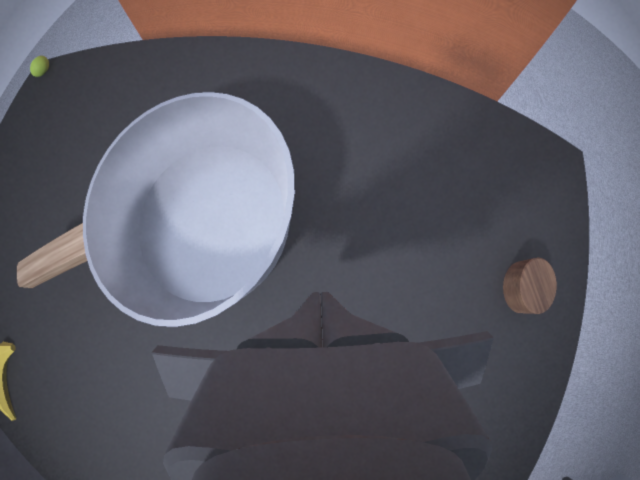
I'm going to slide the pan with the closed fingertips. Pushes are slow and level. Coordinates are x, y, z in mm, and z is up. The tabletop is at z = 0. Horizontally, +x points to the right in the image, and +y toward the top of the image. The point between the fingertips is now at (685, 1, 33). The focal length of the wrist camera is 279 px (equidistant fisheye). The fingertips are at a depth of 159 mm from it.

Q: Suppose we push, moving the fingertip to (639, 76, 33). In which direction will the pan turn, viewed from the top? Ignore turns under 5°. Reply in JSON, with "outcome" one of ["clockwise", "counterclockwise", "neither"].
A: {"outcome": "counterclockwise"}
